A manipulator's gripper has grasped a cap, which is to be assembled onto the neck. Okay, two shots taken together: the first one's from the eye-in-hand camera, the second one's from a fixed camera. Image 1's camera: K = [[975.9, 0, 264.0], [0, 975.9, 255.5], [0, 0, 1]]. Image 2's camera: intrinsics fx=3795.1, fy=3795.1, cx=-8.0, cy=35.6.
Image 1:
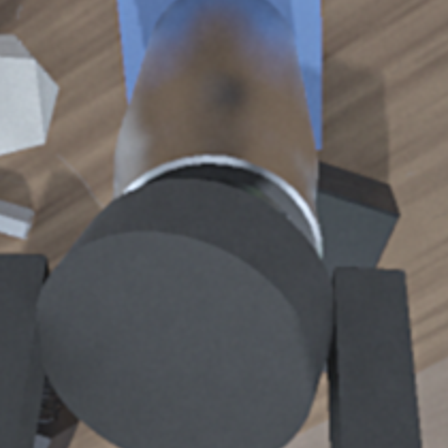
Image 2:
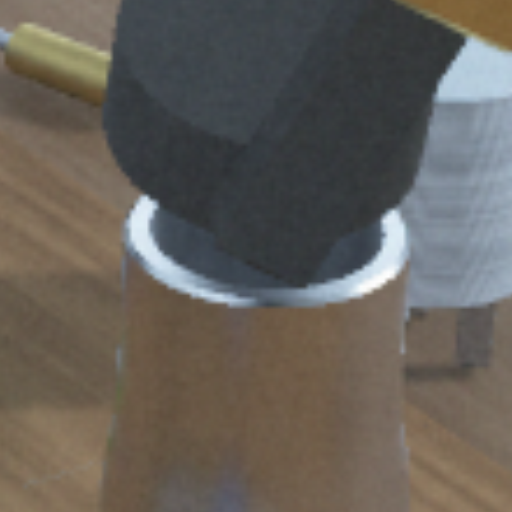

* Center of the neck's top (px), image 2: (266, 229)
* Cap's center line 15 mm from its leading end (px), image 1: (172, 360)
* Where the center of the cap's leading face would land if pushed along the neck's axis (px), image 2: (257, 232)
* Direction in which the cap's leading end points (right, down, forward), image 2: [-0.09, 0.75, 0.65]
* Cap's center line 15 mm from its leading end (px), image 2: (279, 40)
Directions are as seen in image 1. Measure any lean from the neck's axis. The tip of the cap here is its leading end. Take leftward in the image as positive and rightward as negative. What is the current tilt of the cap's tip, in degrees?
-14°
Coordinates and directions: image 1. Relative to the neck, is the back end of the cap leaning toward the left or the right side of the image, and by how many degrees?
Toward the left side, 14 degrees
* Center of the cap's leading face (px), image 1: (203, 298)
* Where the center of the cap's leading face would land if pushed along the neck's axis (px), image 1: (206, 255)
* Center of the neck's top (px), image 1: (211, 262)
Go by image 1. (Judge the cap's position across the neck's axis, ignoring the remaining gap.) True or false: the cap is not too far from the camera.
True
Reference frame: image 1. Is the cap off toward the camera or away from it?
toward
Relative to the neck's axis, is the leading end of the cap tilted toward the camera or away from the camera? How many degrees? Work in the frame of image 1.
Toward, 6 degrees
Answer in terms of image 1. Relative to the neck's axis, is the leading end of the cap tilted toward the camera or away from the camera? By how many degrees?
Toward, 6 degrees
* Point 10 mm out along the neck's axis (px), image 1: (209, 293)
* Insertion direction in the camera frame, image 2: [-0.01, 0.89, 0.45]
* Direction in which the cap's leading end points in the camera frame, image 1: [0.23, -0.51, 0.83]
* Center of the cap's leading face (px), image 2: (261, 132)
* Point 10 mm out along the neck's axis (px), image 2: (270, 157)
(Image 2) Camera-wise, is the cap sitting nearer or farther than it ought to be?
nearer
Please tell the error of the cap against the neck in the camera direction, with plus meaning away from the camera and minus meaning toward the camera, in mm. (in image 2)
-0.8 mm
